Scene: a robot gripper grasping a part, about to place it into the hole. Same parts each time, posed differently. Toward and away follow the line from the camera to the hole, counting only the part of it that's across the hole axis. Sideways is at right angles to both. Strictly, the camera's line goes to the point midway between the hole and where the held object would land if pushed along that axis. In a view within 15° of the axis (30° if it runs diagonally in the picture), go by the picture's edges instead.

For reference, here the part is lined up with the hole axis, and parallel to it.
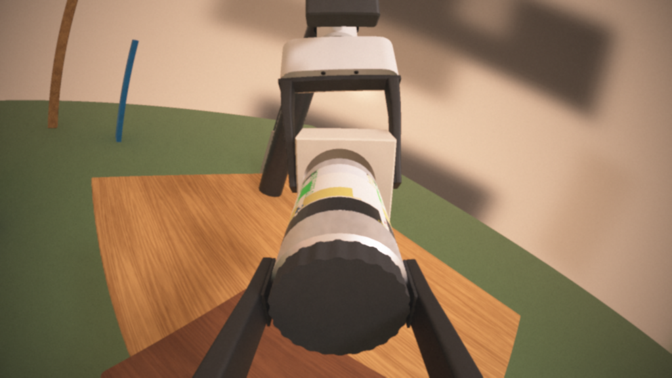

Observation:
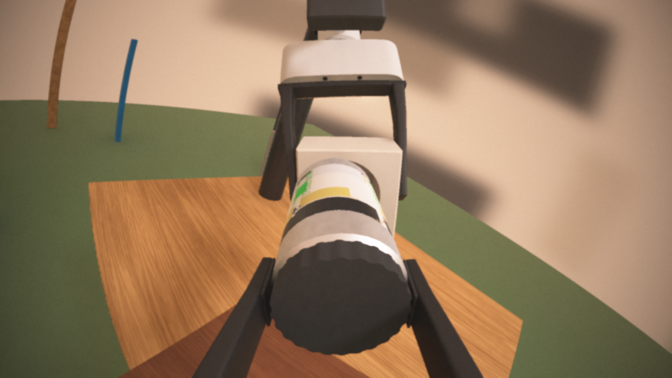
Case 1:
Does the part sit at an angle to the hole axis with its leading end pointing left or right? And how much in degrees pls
left, 3°
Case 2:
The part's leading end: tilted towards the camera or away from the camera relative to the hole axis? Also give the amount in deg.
0°
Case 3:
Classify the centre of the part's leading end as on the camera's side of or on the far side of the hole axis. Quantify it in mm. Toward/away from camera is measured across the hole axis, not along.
camera's side, 6.4 mm
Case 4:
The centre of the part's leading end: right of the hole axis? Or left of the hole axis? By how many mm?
left, 7.2 mm
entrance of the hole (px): (342, 197)
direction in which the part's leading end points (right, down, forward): [-0.04, -0.36, 0.93]

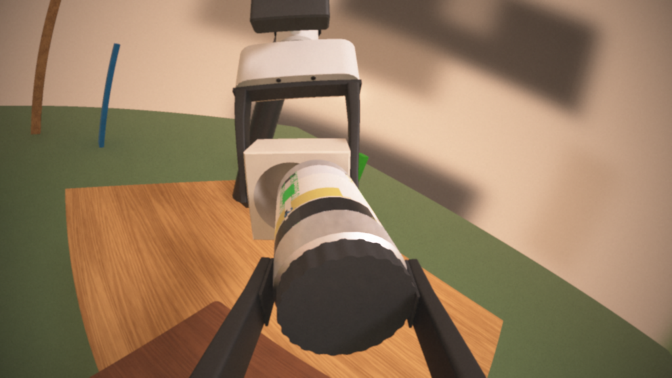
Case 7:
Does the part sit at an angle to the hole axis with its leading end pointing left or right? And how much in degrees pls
left, 7°
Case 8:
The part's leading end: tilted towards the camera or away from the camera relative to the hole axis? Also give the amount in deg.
away, 2°
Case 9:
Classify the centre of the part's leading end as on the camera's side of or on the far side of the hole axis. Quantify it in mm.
camera's side, 9.5 mm
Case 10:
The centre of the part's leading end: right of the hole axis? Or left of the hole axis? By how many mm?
right, 19.3 mm
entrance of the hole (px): (291, 199)
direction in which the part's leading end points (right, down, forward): [-0.17, -0.35, 0.92]

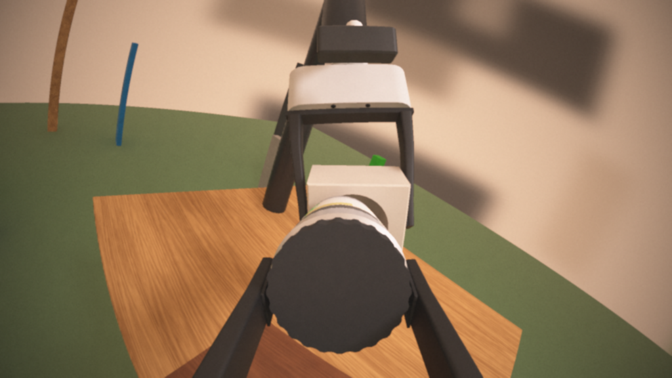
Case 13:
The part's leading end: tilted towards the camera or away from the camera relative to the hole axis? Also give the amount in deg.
away, 19°
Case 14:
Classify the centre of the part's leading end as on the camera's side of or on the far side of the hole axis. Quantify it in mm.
camera's side, 2.5 mm
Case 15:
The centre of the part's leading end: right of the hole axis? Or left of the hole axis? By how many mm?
left, 9.4 mm
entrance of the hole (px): (351, 228)
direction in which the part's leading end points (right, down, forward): [0.02, -0.04, 1.00]

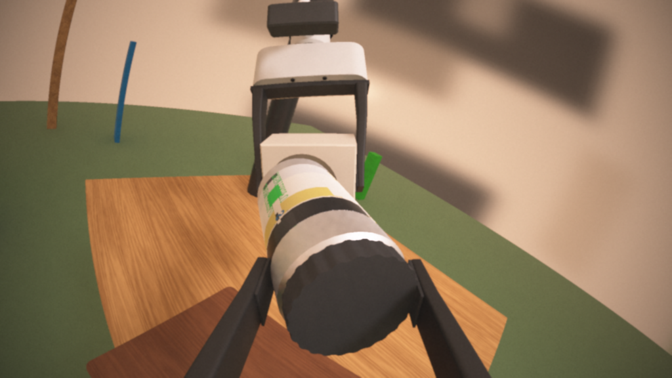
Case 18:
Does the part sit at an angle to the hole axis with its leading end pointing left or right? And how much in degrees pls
left, 18°
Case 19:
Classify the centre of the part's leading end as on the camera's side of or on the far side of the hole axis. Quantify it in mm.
camera's side, 7.4 mm
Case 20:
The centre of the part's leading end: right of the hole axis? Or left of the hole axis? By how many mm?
left, 2.8 mm
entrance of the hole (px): (302, 188)
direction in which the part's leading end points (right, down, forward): [-0.31, -0.36, 0.88]
